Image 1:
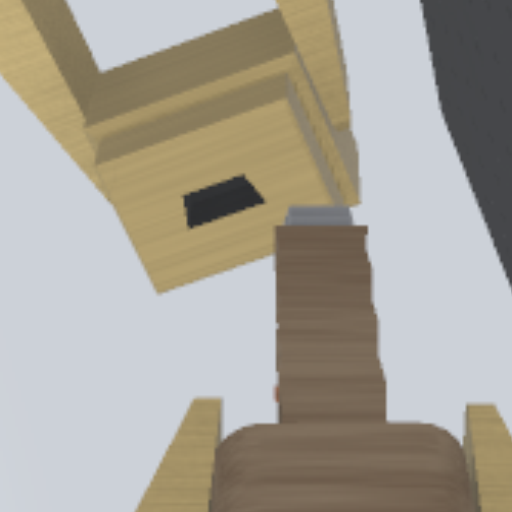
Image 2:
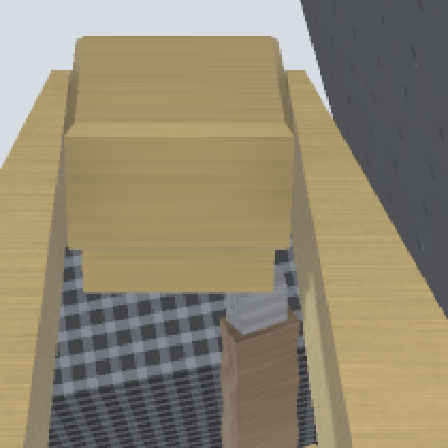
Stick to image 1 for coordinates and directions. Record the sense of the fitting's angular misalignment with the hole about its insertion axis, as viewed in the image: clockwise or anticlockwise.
clockwise
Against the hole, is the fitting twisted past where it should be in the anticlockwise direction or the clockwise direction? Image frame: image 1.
clockwise
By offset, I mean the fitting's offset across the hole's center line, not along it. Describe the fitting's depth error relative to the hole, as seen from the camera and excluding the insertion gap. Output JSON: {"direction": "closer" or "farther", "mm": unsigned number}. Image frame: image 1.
{"direction": "closer", "mm": 2}
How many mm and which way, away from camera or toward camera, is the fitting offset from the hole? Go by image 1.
2 mm toward the camera.
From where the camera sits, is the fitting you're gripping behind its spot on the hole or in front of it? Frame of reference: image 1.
In front
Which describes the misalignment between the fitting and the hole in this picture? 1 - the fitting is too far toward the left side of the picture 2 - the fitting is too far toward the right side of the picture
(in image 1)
2
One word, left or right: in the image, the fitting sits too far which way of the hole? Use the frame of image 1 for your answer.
right
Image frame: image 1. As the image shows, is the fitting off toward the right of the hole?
Yes
